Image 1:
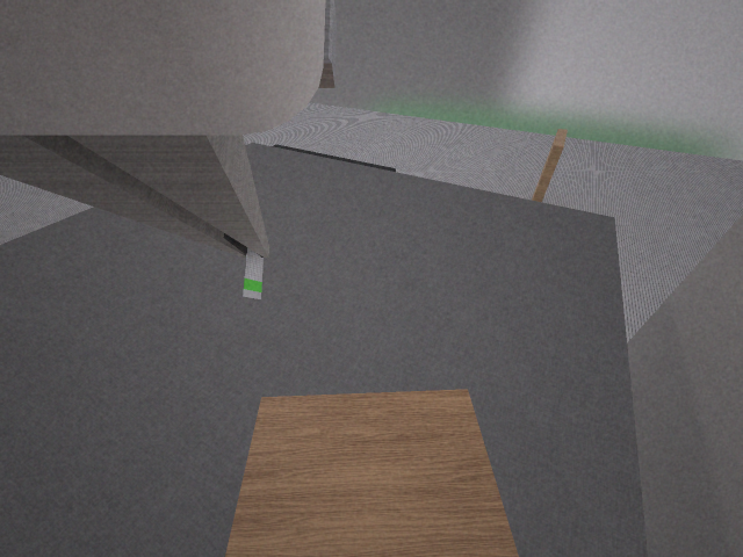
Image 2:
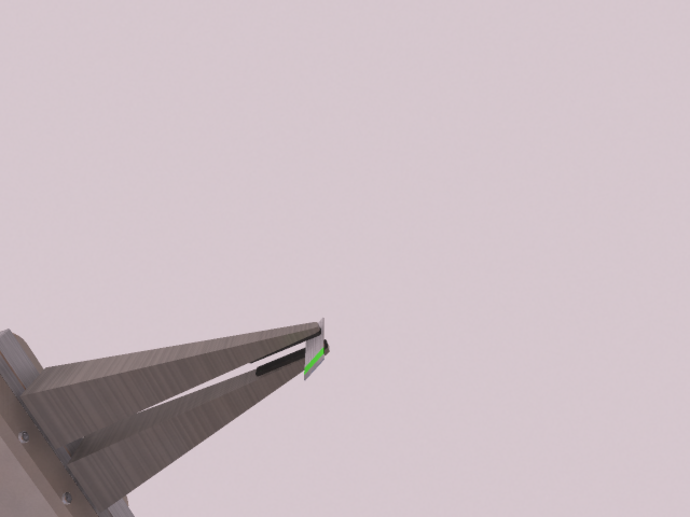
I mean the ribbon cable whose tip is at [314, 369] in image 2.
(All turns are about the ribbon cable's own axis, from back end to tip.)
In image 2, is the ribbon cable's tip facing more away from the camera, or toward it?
Toward
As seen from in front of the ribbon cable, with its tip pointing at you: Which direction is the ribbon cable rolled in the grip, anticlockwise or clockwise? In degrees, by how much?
Anticlockwise, 27 deg
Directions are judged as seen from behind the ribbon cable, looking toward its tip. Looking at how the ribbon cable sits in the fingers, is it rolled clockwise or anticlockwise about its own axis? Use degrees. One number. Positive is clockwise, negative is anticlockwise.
27
